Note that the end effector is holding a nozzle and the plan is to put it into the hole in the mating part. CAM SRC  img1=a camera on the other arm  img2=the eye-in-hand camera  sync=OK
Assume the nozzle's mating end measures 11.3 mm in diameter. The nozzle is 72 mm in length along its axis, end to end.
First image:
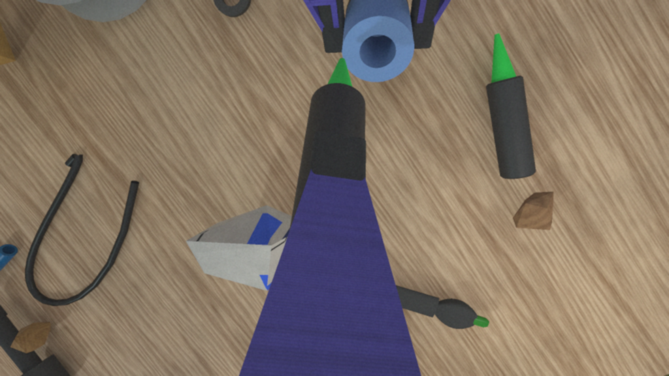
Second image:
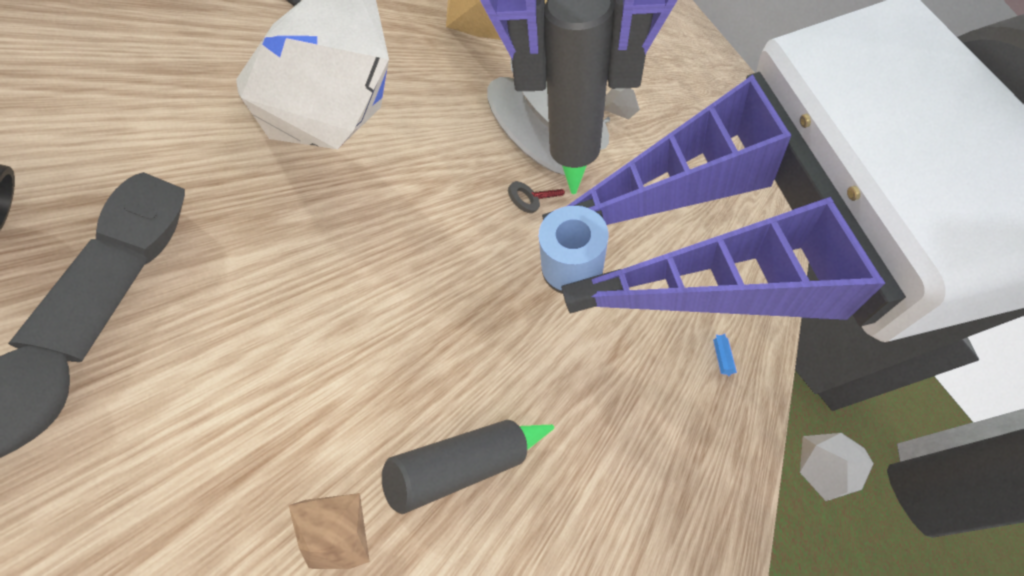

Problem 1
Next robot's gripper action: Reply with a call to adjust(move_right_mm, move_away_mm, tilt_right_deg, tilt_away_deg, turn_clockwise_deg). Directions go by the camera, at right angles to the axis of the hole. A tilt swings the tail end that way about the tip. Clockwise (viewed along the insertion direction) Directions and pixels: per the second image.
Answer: adjust(0.3, -12.7, 0, 0, 0)
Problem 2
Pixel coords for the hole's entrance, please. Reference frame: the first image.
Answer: [377, 52]
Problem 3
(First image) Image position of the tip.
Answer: [342, 60]
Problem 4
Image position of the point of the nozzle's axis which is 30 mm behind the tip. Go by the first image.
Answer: [336, 121]
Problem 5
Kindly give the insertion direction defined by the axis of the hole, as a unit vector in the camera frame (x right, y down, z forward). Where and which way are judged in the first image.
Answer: [0.06, -0.82, 0.57]
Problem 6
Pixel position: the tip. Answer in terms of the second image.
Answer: [573, 191]
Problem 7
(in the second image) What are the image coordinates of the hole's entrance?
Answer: [573, 234]
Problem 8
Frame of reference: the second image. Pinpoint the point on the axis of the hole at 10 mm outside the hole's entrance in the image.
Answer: [573, 218]
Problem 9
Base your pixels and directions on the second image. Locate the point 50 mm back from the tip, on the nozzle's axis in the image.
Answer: [576, 80]
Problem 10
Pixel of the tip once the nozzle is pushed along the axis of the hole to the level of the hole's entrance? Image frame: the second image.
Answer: [573, 206]
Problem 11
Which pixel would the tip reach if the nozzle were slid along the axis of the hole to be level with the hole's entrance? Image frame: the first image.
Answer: [343, 45]
